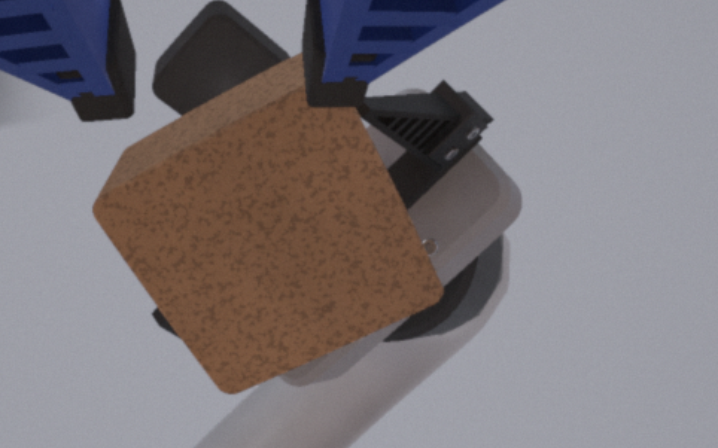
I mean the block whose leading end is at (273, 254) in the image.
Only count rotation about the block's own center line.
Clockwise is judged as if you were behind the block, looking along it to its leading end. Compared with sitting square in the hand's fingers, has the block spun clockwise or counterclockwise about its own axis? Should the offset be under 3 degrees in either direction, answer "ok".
Counterclockwise
